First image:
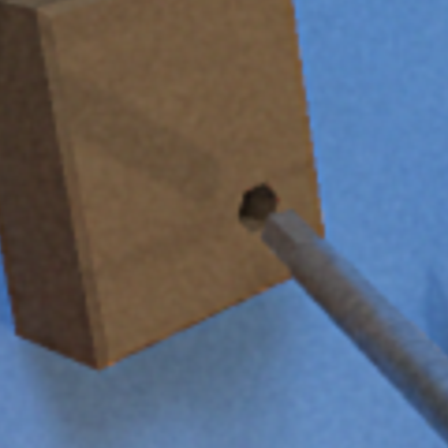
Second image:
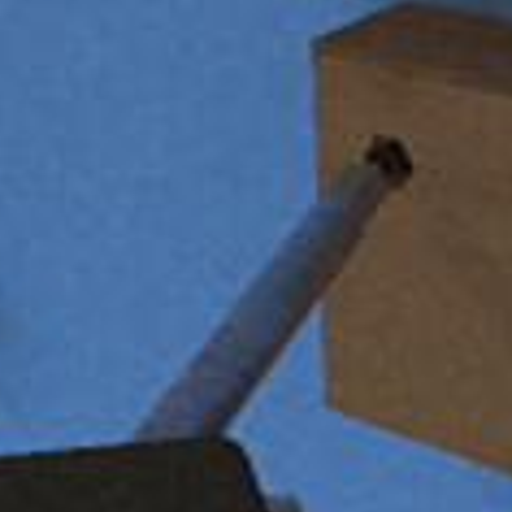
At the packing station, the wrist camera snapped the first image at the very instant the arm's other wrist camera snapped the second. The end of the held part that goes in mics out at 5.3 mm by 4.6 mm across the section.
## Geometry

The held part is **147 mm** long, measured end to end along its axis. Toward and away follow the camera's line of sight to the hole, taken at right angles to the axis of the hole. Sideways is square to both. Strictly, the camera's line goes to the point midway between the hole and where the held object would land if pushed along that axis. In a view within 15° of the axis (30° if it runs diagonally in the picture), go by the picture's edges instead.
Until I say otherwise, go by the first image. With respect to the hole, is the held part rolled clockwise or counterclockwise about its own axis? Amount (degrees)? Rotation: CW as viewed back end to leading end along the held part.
1° counterclockwise

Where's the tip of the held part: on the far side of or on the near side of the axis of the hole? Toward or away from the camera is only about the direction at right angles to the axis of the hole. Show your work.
The first image: leading end at (282, 230), hole at (258, 208)
The second image: leading end at (364, 185), hole at (387, 161)
Let g be the gap along the axis, d the offset away from the first image's camera, and s the offset downward in the first image
s ≈ 1.5 mm
In the first image it looks 3.1 mm out along the axis: 0.65 g + 0.76 d = 3.1
In the second image it looks 1.0 mm across the axis (down is positive): -0.93 d - 0.38 s = 1.0
Solving: g = 6.7 mm, d = -1.7 mm
Answer: near side

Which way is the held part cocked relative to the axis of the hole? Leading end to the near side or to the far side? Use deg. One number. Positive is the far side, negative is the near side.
+17
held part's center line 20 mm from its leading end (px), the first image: (346, 296)
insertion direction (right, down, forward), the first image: [-0.75, -0.11, 0.65]
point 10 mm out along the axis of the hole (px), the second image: (323, 194)
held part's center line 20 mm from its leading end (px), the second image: (302, 269)
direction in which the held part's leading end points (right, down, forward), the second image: [0.46, -0.25, 0.85]
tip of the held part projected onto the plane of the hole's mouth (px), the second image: (407, 163)
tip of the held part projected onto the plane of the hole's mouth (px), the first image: (243, 218)
